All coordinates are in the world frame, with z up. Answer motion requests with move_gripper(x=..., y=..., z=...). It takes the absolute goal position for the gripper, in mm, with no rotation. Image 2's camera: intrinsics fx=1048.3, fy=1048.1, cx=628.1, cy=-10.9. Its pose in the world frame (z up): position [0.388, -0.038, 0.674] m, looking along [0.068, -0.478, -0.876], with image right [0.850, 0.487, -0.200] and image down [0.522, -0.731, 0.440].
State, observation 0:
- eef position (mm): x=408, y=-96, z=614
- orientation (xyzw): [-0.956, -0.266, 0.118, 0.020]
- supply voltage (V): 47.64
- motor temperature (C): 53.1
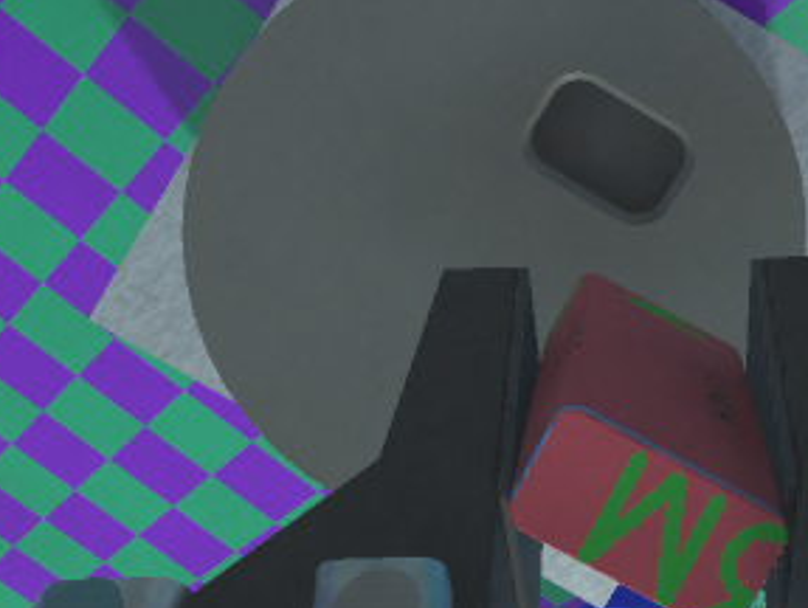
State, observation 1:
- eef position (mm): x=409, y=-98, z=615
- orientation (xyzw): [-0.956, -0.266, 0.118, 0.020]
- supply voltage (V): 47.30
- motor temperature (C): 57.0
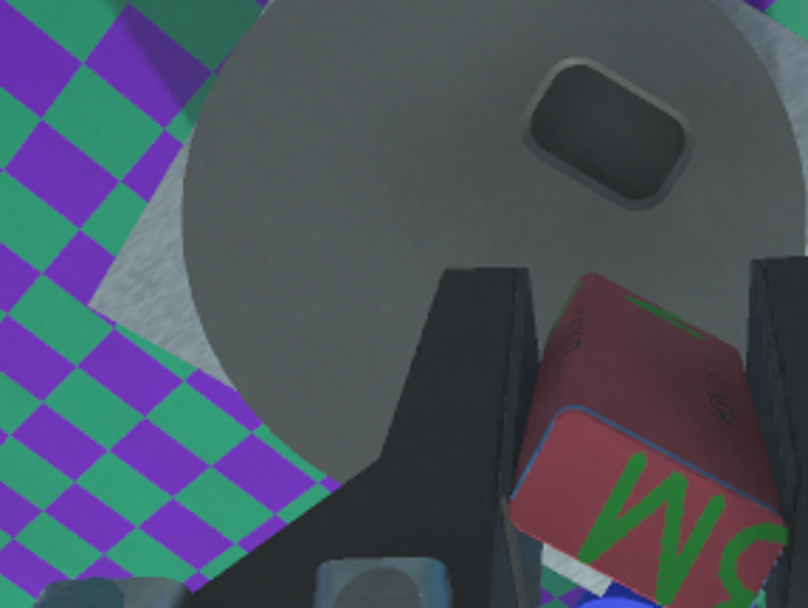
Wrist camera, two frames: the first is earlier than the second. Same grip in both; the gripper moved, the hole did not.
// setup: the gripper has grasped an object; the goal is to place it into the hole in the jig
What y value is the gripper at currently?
-98
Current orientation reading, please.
[-0.956, -0.266, 0.118, 0.020]
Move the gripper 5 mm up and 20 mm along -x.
move_gripper(x=389, y=-98, z=620)
